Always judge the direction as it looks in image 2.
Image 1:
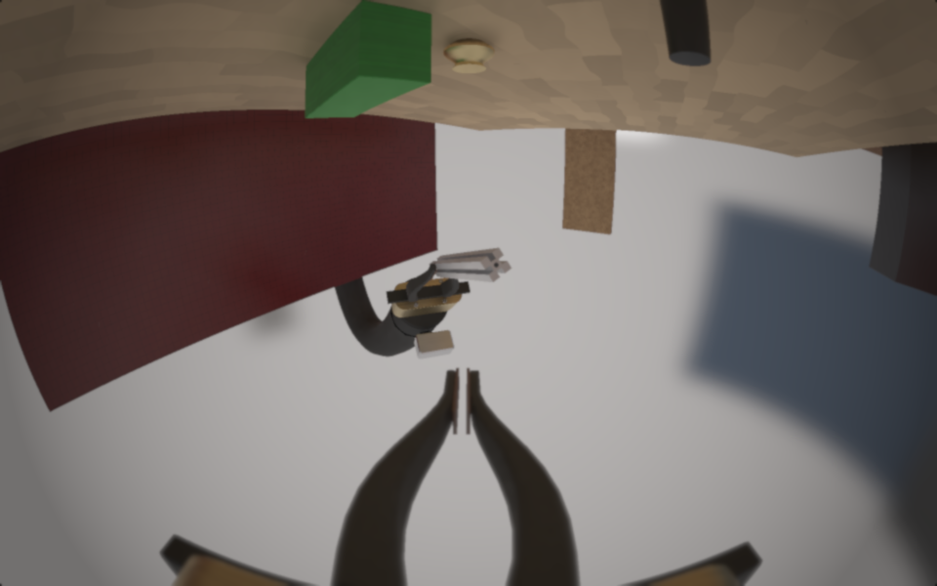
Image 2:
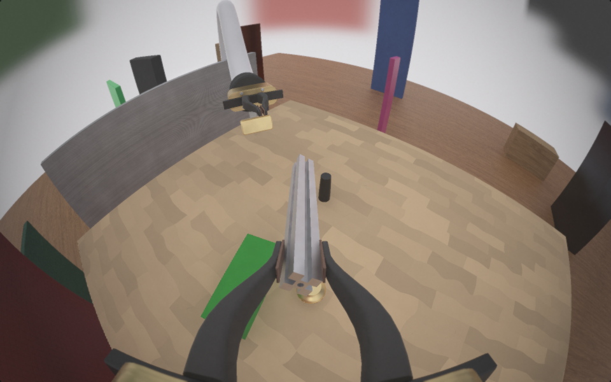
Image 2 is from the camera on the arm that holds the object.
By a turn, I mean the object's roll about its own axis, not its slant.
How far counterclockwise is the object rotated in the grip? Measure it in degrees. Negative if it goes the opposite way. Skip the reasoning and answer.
-28.9

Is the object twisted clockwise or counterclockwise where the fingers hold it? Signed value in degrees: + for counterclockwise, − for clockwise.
-28.9
